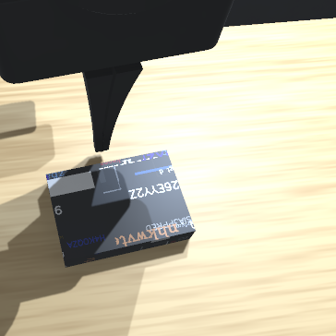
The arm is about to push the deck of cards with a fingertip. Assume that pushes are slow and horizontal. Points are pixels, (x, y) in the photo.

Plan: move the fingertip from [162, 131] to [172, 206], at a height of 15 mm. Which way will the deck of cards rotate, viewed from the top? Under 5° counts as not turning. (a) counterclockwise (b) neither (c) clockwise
c
